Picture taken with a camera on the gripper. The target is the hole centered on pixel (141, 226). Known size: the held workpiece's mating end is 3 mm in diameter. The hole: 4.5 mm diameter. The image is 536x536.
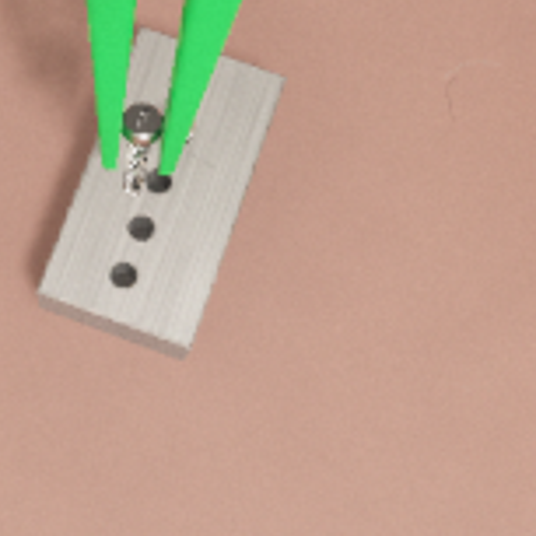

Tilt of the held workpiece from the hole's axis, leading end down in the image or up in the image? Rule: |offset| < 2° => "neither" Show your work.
Leading end at (133, 188)
10 mm back along its center line: (138, 151)
If it were straight, that would be at (135, 170)
The difference has a component of 19.0 px up in the image
At about 6.93 px/mm, that's 19.0 / 6.93 = 2.7 mm
Its top leans asin(2.7 / 10) = 16° that way, so its leading end points down in the image
=> down
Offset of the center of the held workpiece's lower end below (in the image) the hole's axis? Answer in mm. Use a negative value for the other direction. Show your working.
Leading end at (133, 188), hole at (141, 226)
Gap along the axis ≈ 34.6 mm
Pushed straight in, it lands at (125, 238)
Its miss has a component of 11.1 px down in the image
Scale that way ≈ 5.66 px/mm
Offset = 11.1 / 5.66 = 2.0 mm
=> 2.0
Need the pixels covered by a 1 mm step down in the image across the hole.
5.6
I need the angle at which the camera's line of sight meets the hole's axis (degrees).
13°
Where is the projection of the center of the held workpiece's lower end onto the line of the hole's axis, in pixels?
(151, 175)
